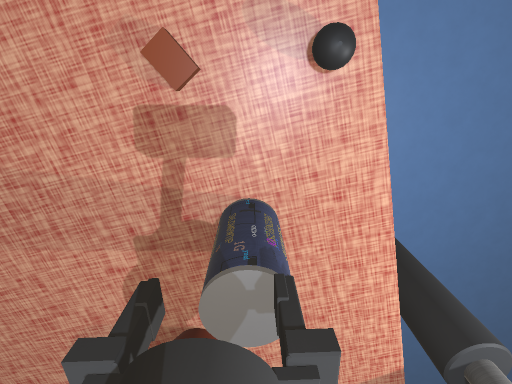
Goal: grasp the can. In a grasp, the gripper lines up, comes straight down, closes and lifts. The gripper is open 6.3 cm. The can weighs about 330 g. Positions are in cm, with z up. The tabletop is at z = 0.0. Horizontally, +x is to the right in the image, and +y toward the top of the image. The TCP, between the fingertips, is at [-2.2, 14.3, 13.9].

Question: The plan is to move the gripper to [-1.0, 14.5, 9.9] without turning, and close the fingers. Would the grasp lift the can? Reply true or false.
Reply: false

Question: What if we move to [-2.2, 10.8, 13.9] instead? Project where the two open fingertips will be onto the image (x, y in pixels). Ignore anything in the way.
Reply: [169, 341] and [272, 337]

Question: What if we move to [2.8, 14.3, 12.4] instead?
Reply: [250, 276] and [351, 272]
